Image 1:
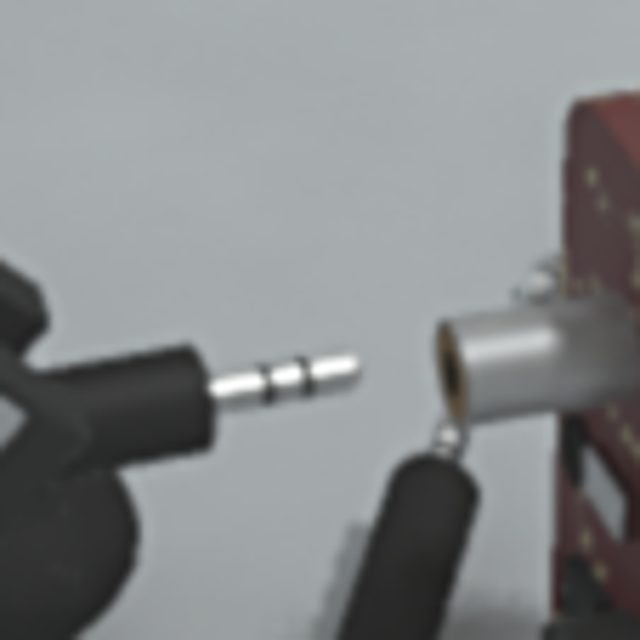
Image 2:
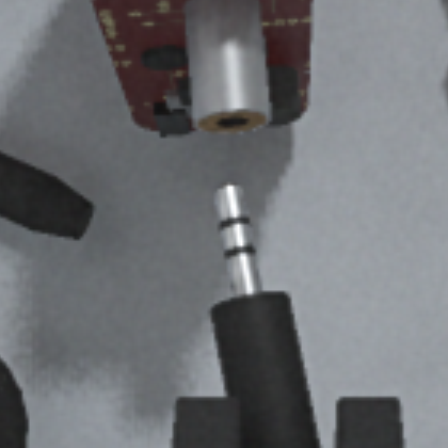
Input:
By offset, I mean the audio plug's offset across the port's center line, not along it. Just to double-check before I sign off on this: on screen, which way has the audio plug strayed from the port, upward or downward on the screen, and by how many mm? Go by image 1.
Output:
Upward, 1.6 mm

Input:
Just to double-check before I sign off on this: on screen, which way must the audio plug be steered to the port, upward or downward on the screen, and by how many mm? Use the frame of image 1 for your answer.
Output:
Downward, 1.6 mm

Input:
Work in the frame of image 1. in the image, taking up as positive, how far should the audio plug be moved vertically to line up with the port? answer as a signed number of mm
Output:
-1.6 mm

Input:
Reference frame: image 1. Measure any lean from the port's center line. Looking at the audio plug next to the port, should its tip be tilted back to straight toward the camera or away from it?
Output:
Its tip should be tilted back toward the camera.
